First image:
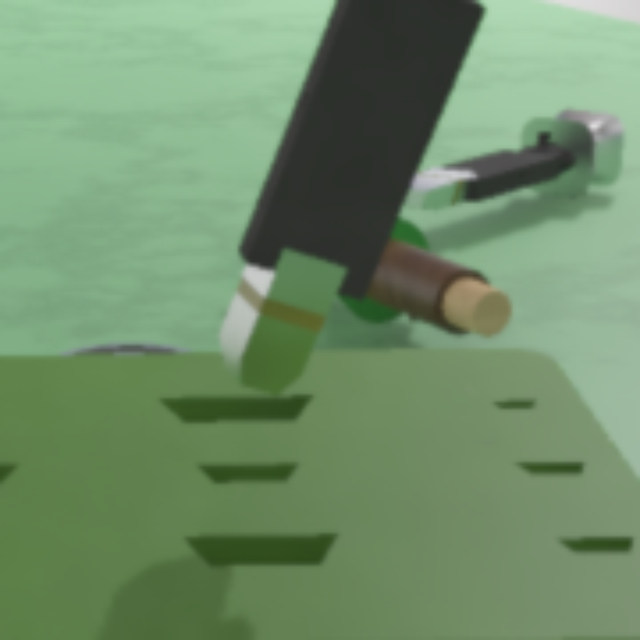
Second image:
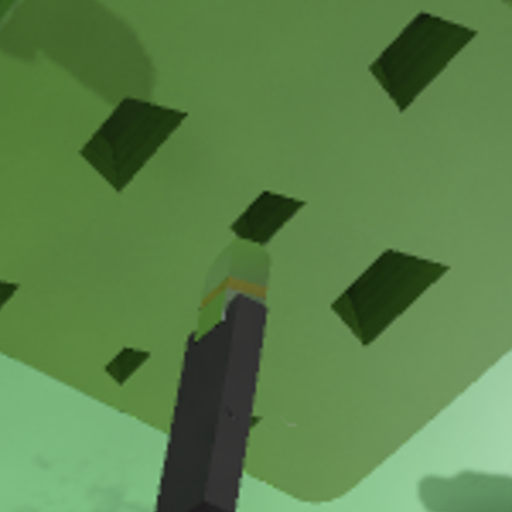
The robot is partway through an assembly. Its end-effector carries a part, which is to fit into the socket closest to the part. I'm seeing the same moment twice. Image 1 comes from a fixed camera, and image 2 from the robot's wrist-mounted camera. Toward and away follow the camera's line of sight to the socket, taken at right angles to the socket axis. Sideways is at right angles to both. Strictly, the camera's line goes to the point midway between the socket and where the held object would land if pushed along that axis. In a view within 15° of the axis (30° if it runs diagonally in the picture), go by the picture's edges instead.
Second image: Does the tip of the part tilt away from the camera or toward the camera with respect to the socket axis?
Toward

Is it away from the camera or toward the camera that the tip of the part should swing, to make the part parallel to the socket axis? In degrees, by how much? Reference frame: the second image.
Away, 10°

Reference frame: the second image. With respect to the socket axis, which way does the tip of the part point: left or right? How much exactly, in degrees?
Right, 18°

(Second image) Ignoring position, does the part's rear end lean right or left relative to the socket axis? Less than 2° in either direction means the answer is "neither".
Left

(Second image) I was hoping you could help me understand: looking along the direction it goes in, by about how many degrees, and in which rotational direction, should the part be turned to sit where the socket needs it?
8° clockwise

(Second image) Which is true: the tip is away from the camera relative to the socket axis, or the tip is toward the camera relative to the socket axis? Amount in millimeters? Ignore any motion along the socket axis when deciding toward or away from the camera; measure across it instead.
Toward, 5.8 mm
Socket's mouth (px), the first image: [248, 472]
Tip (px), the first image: [255, 384]
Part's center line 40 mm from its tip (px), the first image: [398, 34]
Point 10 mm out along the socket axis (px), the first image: [250, 390]
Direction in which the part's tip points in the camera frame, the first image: [-0.33, 0.82, 0.47]
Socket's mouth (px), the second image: [263, 219]
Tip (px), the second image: [238, 249]
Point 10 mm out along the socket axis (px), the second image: [274, 259]
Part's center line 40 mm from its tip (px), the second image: [198, 487]
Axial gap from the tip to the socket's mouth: 12.8 mm
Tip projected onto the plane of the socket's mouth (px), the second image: [225, 198]
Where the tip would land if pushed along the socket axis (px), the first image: [253, 493]

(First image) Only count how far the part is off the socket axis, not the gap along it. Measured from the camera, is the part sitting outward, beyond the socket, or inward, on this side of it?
Inward

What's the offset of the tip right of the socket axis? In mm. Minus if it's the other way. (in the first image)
+0.6
